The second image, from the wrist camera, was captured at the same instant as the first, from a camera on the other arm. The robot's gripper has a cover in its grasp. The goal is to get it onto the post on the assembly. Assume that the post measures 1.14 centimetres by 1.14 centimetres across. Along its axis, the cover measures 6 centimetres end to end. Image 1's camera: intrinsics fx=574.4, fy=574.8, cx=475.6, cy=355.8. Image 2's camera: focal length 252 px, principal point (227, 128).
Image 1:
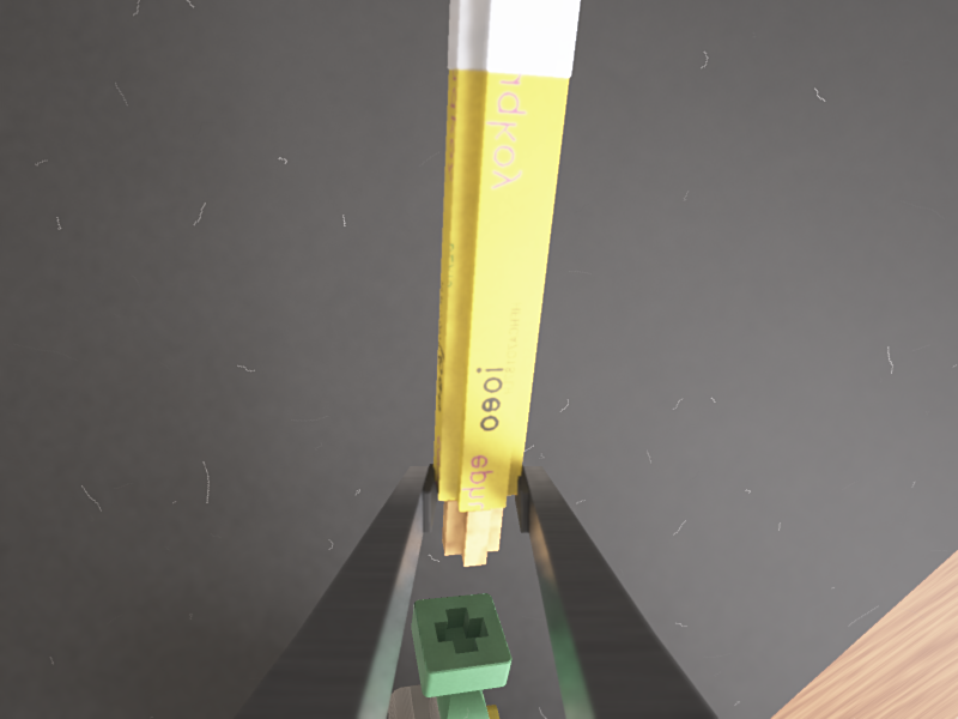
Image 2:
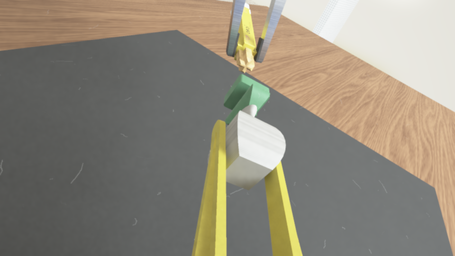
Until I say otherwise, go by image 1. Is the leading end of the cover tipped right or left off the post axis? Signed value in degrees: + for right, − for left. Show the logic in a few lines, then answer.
Leading end at (461, 629)
30 mm back along its center line: (446, 710)
If it were straight, that would be at (455, 709)
The difference has a component of 8.5 px left
At about 3.85 px/mm, that's 8.5 / 3.85 = 2.2 mm
Its back end leans asin(2.2 / 30) = 4° that way, so its leading end points right
Answer: 4
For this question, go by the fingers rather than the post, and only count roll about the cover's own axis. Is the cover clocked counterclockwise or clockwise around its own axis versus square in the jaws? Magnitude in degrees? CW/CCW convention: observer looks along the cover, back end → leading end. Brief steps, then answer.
Across its leading end, its midline runs from (419, 634) to (501, 624)
Square in the fingers, that would run from (419, 632) to (502, 626)
So it's rolled about 3° clockwise
Answer: 3° clockwise
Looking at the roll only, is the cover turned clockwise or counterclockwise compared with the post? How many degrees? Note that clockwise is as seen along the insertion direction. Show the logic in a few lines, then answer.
Across its leading end, its midline runs from (419, 634) to (501, 624)
Matched to the post, that would run from (419, 632) to (502, 626)
So it's rolled about 3° clockwise
Answer: 3° clockwise
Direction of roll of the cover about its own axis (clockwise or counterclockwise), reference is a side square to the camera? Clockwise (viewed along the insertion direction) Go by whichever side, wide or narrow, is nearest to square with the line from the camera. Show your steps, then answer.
Across its leading end, its midline runs from (419, 634) to (501, 624)
Square to the camera, that would run from (420, 620) to (502, 638)
So it's rolled about 21° clockwise
Answer: Clockwise
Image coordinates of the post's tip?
(469, 551)
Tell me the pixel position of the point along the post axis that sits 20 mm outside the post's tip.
(464, 616)
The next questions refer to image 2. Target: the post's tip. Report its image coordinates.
(245, 66)
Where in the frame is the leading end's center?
(246, 93)
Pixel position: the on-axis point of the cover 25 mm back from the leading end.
(245, 120)
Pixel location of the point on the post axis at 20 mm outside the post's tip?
(247, 83)
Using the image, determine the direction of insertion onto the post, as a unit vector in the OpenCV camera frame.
[0.00, -0.70, 0.71]
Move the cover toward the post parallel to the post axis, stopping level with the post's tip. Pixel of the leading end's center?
(244, 69)
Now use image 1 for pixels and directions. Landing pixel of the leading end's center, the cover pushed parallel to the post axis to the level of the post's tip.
(467, 543)
